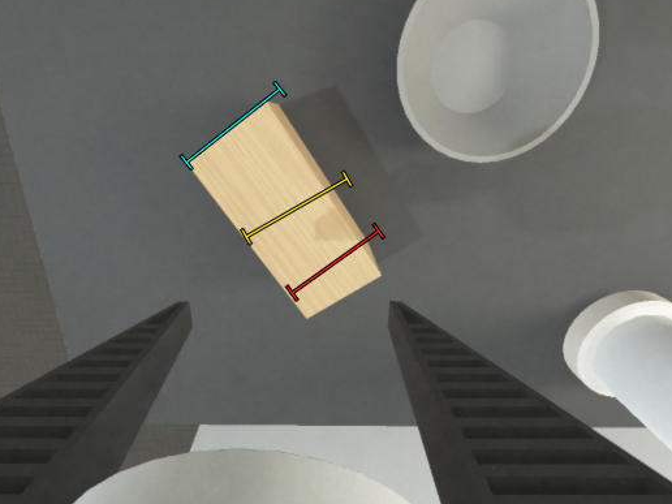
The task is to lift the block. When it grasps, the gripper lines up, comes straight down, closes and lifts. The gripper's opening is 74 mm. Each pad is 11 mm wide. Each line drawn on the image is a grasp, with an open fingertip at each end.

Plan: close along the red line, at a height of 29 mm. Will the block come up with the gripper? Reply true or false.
true
